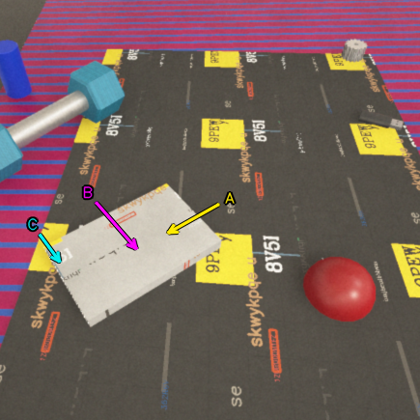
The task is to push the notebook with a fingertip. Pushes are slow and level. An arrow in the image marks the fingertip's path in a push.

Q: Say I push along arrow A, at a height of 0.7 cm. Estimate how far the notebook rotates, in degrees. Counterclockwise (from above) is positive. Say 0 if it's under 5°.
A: 0
